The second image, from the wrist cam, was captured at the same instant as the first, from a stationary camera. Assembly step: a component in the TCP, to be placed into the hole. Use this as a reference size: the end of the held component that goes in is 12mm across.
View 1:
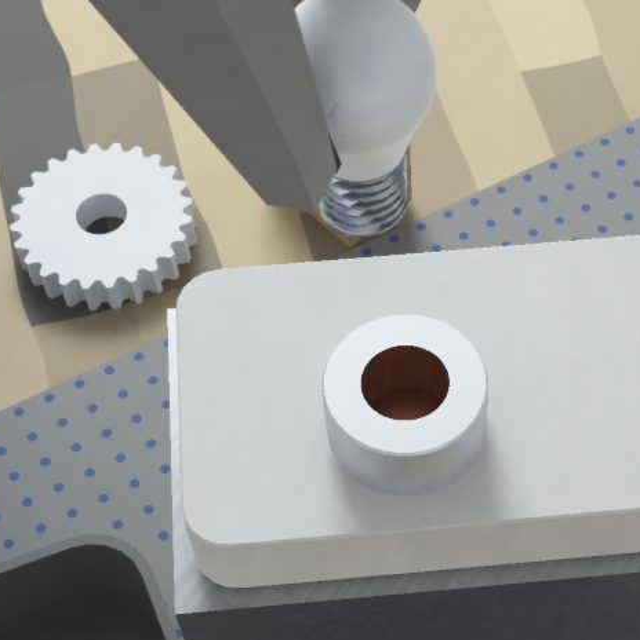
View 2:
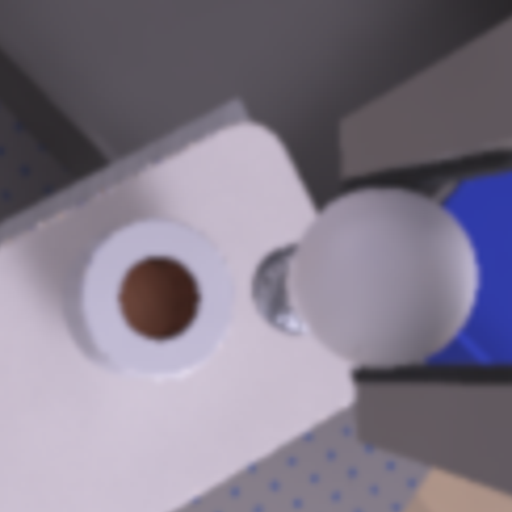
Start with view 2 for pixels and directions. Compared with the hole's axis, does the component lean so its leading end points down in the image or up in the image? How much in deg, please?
0.0°
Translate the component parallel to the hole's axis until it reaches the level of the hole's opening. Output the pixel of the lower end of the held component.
(191, 302)
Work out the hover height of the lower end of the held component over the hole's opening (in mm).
40.4 mm
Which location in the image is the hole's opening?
(159, 298)
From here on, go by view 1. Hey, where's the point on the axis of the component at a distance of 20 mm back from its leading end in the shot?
(355, 99)
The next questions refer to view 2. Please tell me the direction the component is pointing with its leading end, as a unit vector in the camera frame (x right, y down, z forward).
[-0.23, 0.03, 0.97]
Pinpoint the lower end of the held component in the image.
(292, 289)
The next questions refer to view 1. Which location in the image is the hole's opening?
(405, 382)
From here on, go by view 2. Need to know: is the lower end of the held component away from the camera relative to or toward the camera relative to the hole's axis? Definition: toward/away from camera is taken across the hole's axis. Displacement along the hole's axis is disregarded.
away
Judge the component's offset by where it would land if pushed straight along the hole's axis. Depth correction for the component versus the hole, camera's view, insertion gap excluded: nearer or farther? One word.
nearer
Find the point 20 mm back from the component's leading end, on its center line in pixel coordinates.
(362, 280)
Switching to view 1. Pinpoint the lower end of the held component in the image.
(363, 203)
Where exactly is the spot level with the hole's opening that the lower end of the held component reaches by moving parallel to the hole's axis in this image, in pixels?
(375, 368)
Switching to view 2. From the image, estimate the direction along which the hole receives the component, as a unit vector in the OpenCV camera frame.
[-0.23, 0.03, 0.97]
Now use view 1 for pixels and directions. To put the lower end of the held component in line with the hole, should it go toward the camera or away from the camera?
toward
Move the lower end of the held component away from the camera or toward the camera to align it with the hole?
toward
